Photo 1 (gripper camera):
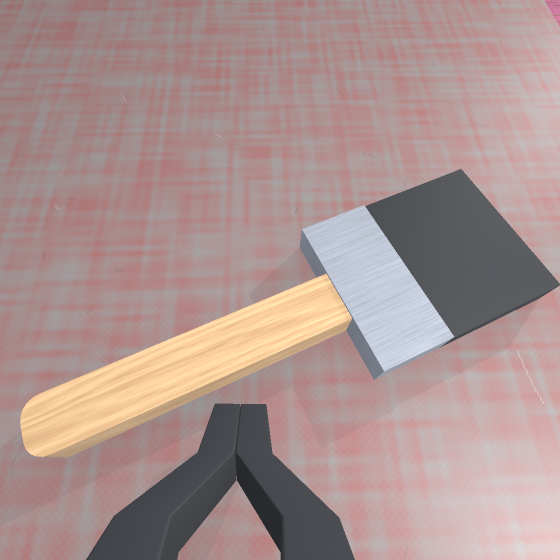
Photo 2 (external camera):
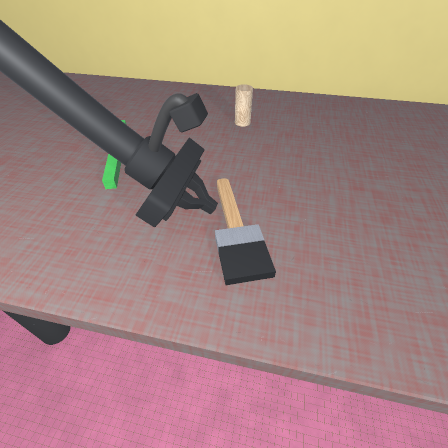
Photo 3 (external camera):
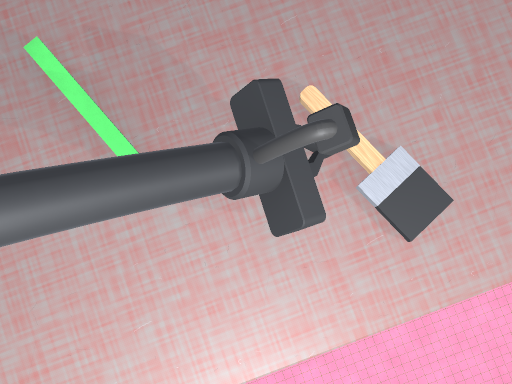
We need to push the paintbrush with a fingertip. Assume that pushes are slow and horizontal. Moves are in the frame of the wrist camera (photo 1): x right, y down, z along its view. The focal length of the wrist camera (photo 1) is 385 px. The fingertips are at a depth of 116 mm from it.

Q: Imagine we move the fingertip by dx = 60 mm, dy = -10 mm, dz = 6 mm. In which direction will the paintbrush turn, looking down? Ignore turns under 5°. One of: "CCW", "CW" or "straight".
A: straight

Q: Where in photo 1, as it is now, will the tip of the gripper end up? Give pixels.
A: (431, 379)
